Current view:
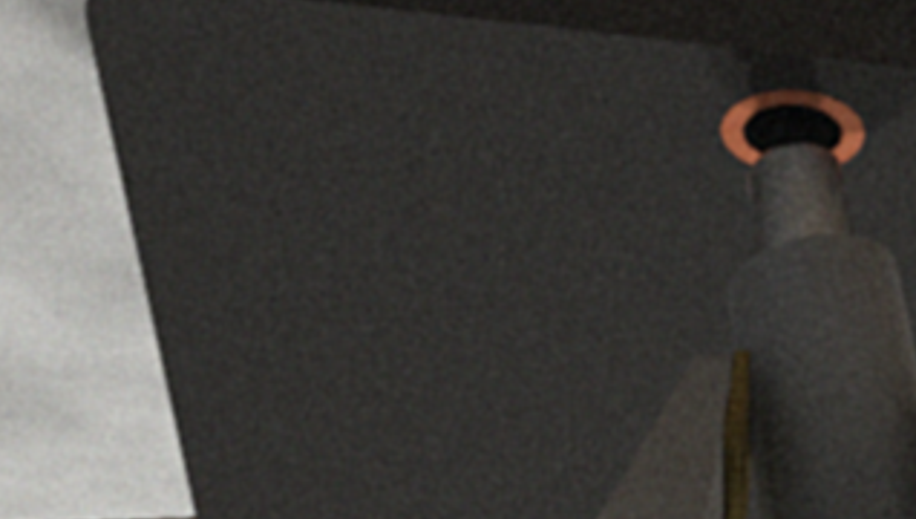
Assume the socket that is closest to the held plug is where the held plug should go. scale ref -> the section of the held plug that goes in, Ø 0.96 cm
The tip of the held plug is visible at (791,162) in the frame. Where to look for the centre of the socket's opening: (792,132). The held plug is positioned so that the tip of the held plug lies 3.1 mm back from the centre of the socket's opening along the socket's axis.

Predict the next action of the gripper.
Tilt the held plug's back end 11° left, pivoting on its tip. Shift the held plug 0.6 mm closer to the camera. Then slide it straight in.
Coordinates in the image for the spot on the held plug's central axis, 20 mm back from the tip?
(822,337)
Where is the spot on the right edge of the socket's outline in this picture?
(843,134)
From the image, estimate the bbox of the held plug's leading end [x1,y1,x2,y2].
[758, 141, 824, 181]
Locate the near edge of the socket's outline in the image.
(794,103)
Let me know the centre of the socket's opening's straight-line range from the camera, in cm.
19.1 cm
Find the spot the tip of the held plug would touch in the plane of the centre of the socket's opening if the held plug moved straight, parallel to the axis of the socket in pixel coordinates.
(792,136)
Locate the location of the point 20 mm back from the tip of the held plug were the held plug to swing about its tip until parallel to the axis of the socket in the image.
(783,342)
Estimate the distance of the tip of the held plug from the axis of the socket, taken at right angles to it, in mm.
0.6
